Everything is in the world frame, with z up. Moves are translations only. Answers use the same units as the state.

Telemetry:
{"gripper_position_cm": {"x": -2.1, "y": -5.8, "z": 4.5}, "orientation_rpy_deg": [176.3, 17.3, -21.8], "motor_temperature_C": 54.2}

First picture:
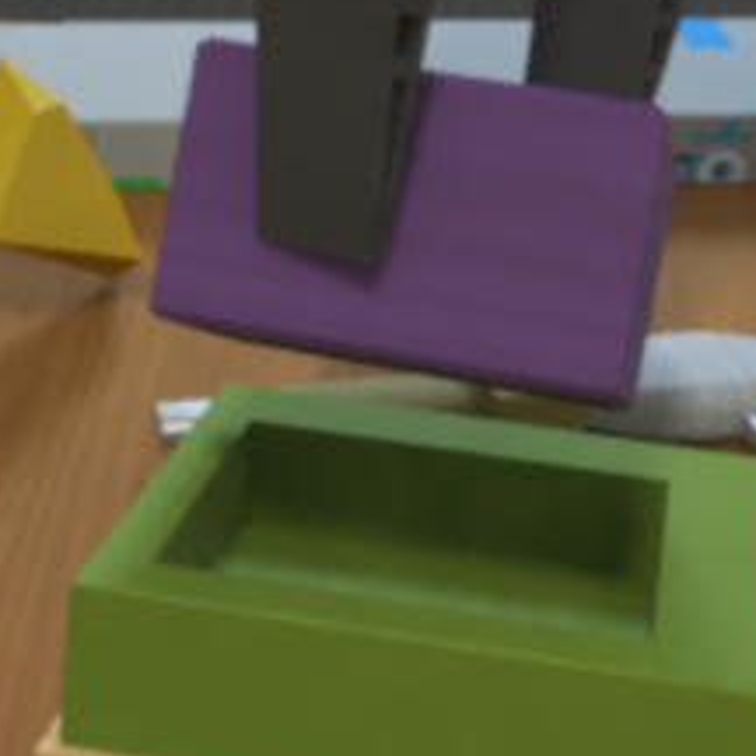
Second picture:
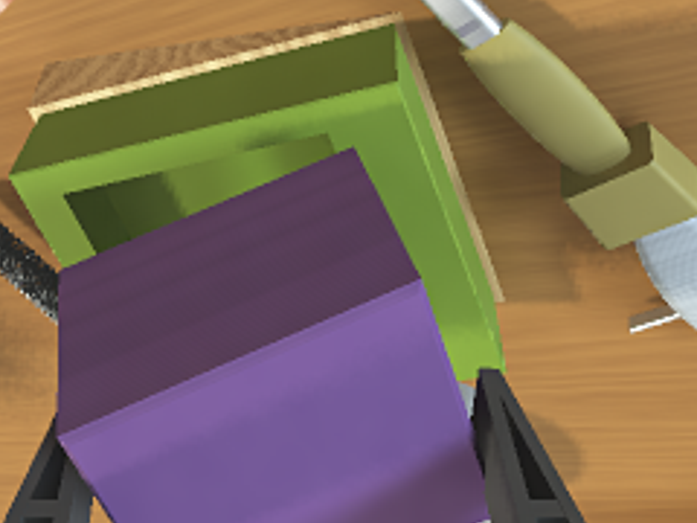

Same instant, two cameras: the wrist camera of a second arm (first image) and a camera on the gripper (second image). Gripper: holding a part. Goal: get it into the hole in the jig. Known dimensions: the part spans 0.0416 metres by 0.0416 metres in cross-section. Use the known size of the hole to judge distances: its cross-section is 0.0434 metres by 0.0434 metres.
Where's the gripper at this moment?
{"x": -2.1, "y": -5.8, "z": 4.5}
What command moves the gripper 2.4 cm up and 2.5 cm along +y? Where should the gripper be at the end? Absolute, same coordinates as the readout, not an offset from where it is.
{"x": -2.1, "y": -3.3, "z": 6.9}
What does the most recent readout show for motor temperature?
54.2 C
